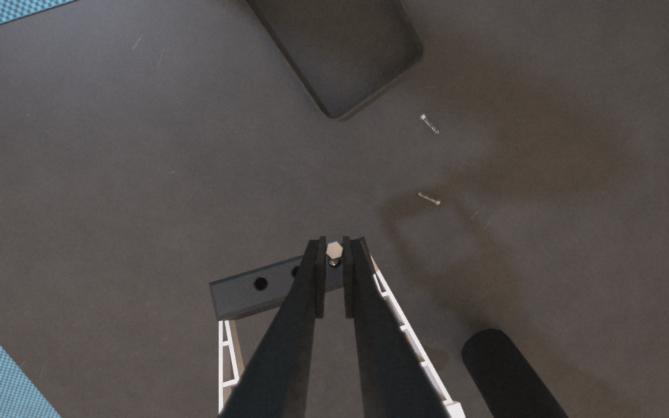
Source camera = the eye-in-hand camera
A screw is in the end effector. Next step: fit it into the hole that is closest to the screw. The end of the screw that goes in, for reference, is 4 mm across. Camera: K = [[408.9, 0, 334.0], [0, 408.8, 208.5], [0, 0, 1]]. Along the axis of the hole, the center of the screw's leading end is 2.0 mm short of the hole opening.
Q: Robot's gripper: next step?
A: Move the screw 1 mm to the right. Then guide it straight in.
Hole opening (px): (335, 260)
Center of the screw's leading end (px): (333, 260)
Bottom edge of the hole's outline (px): (335, 267)
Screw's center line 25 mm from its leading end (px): (334, 252)
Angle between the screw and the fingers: 22 deg
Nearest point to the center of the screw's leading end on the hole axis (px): (335, 260)
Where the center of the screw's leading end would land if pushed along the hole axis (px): (333, 261)
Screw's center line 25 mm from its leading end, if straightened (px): (333, 252)
